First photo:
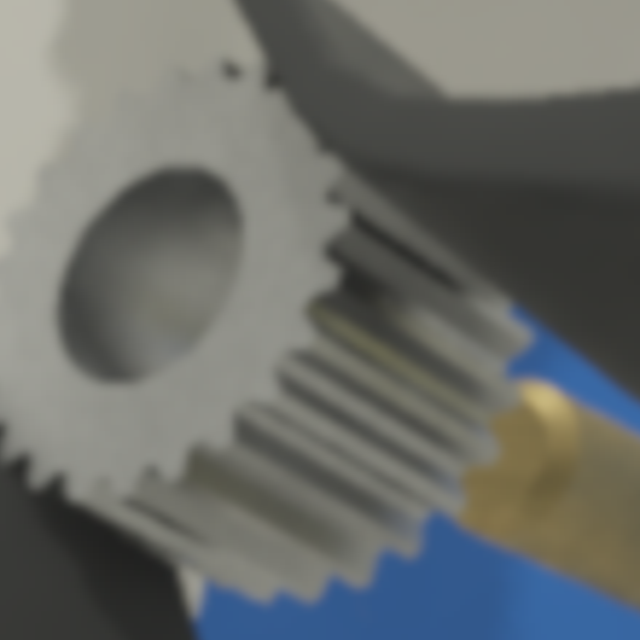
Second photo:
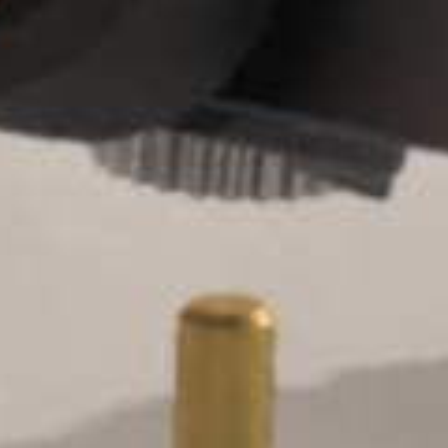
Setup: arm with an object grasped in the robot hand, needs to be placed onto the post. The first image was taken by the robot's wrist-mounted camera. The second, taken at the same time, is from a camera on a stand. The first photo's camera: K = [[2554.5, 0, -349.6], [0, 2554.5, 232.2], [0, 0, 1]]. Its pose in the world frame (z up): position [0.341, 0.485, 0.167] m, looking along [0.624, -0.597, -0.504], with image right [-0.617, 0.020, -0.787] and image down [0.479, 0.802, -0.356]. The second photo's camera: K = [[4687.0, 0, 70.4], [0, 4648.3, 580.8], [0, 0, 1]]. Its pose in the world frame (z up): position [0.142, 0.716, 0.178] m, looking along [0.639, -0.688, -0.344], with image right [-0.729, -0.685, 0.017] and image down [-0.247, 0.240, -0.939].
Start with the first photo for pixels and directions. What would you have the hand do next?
Tilt the object's back end 4° toward the bottom of the picture, pivoting on its leading end. Then push it straight on.
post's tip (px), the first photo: (494, 451)
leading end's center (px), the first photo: (328, 384)
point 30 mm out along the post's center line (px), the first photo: (100, 253)
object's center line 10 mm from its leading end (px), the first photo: (202, 307)
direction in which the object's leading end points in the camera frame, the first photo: [0.75, 0.41, 0.52]
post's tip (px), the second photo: (226, 303)
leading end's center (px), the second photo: (222, 165)
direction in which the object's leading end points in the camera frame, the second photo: [-0.08, 0.93, 0.35]
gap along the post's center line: 12.6 mm
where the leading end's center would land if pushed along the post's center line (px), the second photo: (218, 302)
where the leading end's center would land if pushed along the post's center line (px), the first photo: (482, 461)
